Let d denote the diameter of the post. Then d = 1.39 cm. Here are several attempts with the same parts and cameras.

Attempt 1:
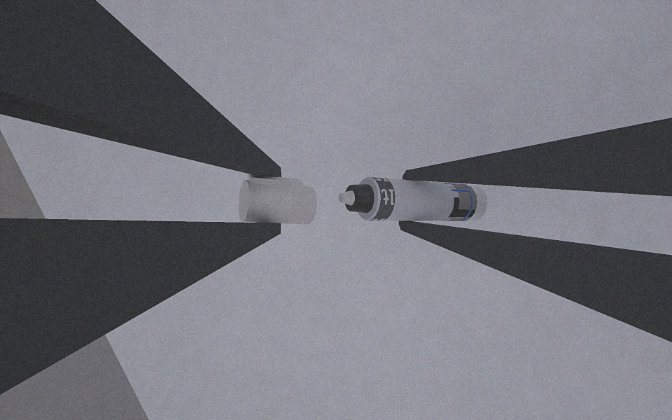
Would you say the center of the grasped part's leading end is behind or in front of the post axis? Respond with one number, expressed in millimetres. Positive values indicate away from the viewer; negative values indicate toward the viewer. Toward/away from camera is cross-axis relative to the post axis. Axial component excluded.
3.9

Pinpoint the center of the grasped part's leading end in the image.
(309, 205)

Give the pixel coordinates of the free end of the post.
(340, 197)

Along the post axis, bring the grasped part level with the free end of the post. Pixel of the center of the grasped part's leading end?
(336, 206)

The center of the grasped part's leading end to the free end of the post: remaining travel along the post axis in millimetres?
13.9 mm

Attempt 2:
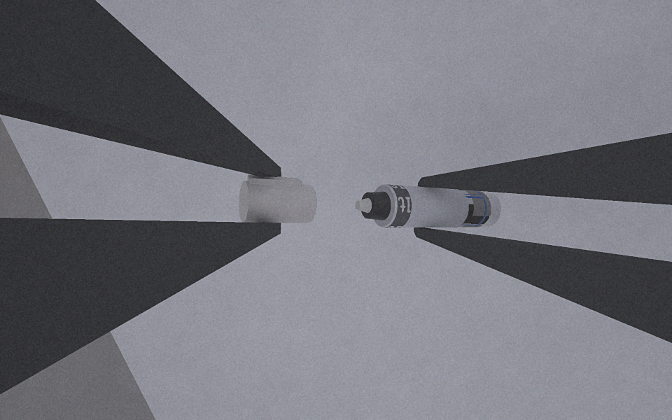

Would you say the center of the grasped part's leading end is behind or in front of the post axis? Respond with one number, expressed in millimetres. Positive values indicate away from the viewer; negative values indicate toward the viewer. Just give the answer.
6.9

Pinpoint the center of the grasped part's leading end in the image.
(309, 204)

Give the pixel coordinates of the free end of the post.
(357, 205)

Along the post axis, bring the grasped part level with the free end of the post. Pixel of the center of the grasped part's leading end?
(349, 205)

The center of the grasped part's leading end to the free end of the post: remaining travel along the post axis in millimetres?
21.3 mm

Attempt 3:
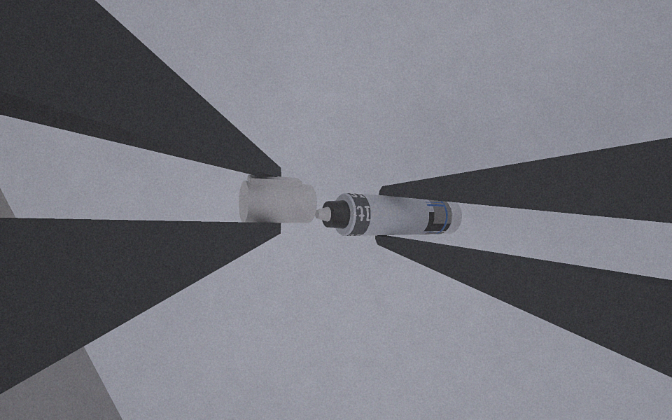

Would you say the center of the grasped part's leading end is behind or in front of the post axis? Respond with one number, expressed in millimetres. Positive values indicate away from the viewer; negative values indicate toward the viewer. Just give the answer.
-2.8

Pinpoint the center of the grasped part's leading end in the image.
(309, 203)

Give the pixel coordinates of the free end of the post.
(317, 214)

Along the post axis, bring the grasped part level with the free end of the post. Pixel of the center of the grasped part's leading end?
(320, 204)

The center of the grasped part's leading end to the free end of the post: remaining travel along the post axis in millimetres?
5.6 mm

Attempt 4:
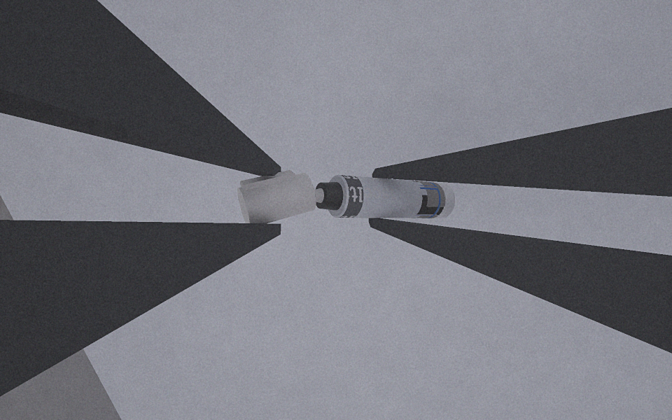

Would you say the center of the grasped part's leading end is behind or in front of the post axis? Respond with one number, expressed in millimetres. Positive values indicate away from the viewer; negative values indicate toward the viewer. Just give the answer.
-5.4

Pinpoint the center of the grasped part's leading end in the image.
(308, 191)

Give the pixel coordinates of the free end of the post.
(309, 195)

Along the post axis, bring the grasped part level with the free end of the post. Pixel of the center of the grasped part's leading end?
(315, 191)

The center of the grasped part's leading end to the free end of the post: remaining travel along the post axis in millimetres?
3.5 mm

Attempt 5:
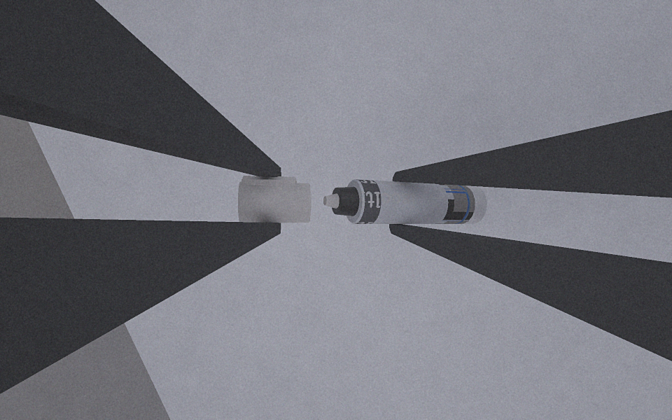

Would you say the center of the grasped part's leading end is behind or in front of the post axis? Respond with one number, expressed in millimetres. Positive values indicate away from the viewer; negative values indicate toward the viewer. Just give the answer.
-2.4

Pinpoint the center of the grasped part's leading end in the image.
(309, 202)

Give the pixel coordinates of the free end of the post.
(324, 200)

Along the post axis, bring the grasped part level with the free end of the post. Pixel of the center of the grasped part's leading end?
(326, 203)

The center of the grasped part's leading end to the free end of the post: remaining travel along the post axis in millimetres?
8.2 mm
